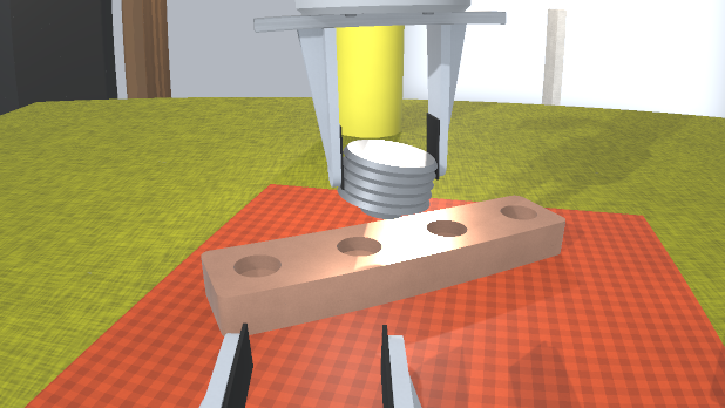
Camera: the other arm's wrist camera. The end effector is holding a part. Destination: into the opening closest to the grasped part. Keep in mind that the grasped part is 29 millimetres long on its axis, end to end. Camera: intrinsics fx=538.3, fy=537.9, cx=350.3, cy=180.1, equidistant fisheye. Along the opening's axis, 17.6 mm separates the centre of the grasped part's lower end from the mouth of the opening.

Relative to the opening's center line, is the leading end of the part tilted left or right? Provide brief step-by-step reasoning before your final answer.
Leading end at [381, 210]
20 mm back along its center line: [388, 171]
If it were straight, that would be at [382, 170]
The difference has a component of 5.9 px right
At about 2.13 px/mm, that's 5.9 / 2.13 = 2.8 mm
Its back end leans asin(2.8 / 20) = 8° that way, so its leading end points left
Answer: Left

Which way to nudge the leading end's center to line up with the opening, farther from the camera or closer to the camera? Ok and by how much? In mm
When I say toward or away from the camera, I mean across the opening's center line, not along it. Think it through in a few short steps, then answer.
Leading end at [381, 210], opening at [359, 246]
Gap along the axis ≈ 17.6 mm
Pushed straight in, it lands at [380, 243]
Its miss has a component of 3.3 px farther from the camera
Scale that way ≈ 0.89 px/mm
Offset = 3.3 / 0.89 = 3.7 mm
Answer: Closer, 3.7 mm

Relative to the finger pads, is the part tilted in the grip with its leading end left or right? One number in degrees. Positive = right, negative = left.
-10

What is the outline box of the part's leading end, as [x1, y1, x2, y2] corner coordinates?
[360, 202, 402, 219]

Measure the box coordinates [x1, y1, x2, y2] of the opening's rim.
[336, 236, 381, 256]

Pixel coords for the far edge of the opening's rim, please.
[359, 236]

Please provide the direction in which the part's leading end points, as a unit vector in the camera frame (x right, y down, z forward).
[-0.14, 0.93, 0.33]
